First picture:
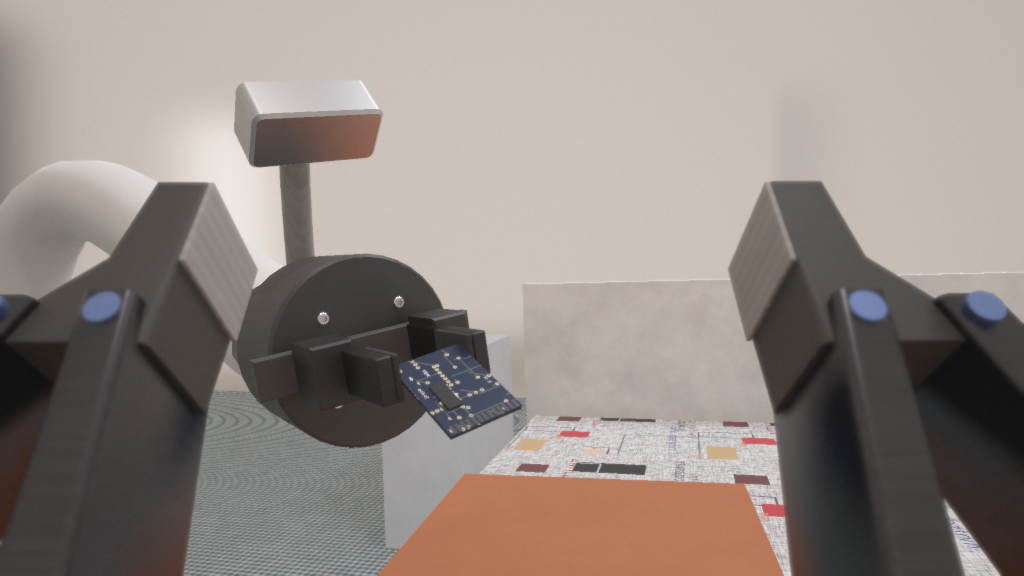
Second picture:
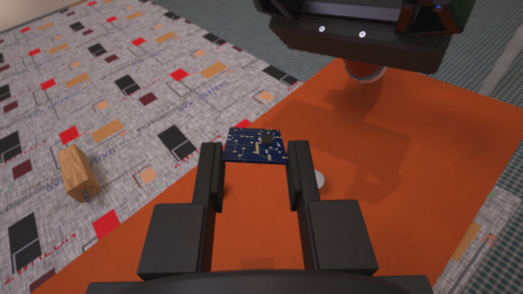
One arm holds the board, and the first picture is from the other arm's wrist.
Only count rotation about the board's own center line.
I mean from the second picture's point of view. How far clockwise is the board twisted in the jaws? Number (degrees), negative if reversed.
5
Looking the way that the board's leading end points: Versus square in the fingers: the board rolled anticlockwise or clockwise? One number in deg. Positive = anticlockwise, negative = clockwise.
-5
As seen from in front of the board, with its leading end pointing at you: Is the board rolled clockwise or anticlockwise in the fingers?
anticlockwise
